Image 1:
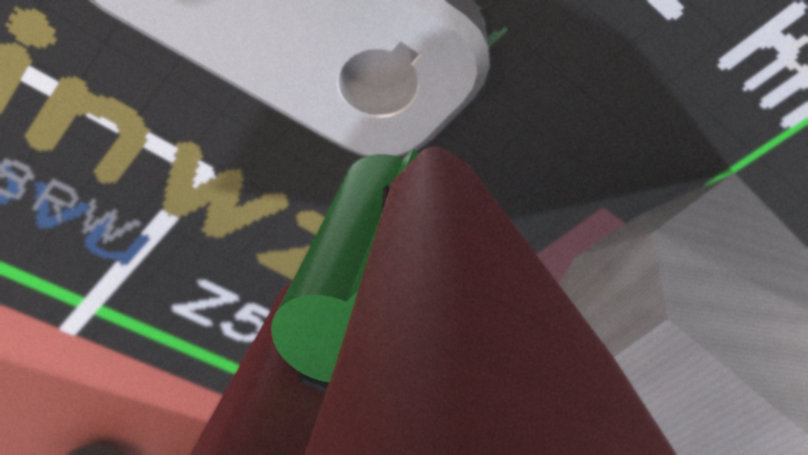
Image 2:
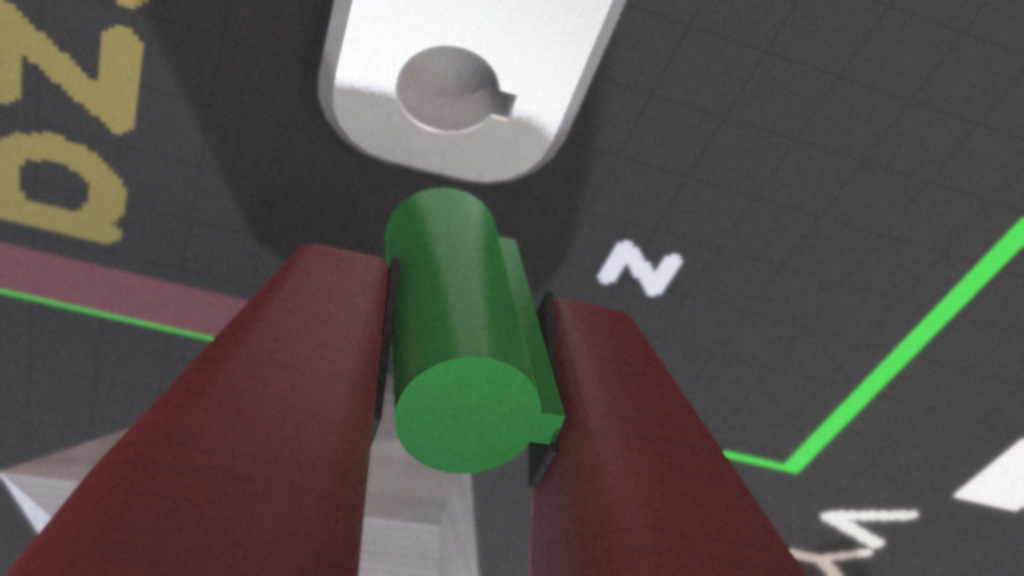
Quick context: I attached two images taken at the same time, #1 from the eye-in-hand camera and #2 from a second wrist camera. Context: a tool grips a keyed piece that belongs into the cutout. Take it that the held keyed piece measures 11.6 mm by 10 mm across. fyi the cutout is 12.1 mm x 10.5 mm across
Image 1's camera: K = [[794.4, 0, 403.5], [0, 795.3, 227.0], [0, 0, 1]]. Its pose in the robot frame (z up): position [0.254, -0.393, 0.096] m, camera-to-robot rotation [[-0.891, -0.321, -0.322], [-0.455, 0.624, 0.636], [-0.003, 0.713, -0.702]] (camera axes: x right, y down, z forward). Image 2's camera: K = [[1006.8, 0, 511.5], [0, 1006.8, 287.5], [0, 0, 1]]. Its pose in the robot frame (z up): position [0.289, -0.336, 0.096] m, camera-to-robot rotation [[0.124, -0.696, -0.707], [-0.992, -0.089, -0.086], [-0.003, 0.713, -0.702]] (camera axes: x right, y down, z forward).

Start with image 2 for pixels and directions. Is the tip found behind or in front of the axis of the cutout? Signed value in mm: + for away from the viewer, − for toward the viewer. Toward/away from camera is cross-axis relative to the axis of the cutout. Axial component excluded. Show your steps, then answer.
Image 2: tip at (441, 238), cutout at (448, 91)
Image 1: tip at (386, 192), cutout at (378, 84)
Let g be the gap along the axis, d the offset away from image 2's camera, and s the offset to the right in image 2
s ≈ 0.5 mm
In image 2 it looks 13.0 mm out along the axis: 0.57 g + 0.82 d = 13.0
In image 1 it looks 1.5 mm across the axis (right is positive): 0.92 d + 0.39 s = 1.5
Solving: g = 20.8 mm, d = 1.4 mm
Answer: +1.4
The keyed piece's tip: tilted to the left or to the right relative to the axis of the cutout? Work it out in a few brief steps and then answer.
Tip at (441, 238)
20 mm back along its center line: (460, 367)
If it were straight, that would be at (427, 416)
The difference has a component of 28.7 px to the right
At about 13.45 px/mm, that's 28.7 / 13.45 = 2.1 mm
Its tail end leans asin(2.1 / 20) = 6° that way, so its tip points to the left
Answer: Left
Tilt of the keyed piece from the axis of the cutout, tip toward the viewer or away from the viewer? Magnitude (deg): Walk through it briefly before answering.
If it were straight, the keyed piece would be seen about 43° from end-on
It's seen about 28° from end-on
Its tail end leans 43 - 28 = 15° toward the viewer, so its tip points away from the viewer
Answer: Away, 15°
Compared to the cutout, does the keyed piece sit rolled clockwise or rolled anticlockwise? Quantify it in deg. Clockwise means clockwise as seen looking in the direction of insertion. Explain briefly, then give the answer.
Across its tip, its midline runs from (377, 226) to (502, 250)
Matched to the cutout, that would run from (377, 225) to (502, 250)
So it's rolled about 0°
Answer: 0°
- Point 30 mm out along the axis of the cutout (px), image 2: (430, 300)
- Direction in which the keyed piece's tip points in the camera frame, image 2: [-0.13, -0.51, 0.85]
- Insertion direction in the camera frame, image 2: [0.00, -0.71, 0.70]
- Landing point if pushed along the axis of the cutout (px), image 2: (451, 103)
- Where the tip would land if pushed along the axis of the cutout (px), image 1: (389, 85)
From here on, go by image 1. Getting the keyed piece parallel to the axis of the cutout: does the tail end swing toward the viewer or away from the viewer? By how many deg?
Away, 12°
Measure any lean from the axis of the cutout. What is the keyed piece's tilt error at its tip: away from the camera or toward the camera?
The tip is off by 12° away from the camera.
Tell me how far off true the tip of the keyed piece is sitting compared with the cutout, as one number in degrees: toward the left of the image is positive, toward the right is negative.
-11°
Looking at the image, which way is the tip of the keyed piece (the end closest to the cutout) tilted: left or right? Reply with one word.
right
